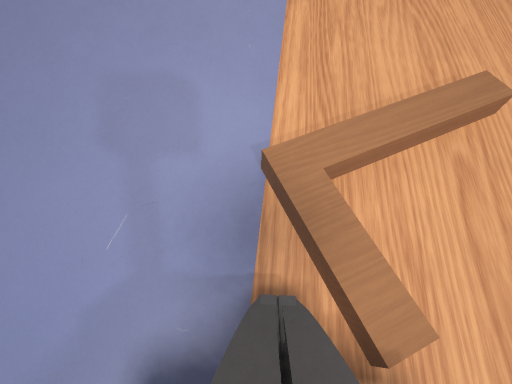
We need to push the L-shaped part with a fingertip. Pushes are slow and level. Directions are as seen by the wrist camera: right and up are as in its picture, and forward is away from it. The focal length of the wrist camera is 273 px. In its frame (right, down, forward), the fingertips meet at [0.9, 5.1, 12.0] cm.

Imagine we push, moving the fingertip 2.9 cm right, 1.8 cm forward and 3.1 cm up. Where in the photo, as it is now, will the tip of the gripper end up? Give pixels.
[330, 232]

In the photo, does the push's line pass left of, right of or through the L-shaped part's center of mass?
Through it

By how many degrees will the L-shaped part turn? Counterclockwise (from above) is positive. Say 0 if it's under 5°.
0

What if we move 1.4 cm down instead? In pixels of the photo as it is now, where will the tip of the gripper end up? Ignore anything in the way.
[276, 342]

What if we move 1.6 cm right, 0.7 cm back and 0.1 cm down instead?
[315, 319]

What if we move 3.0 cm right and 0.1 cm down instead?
[344, 311]
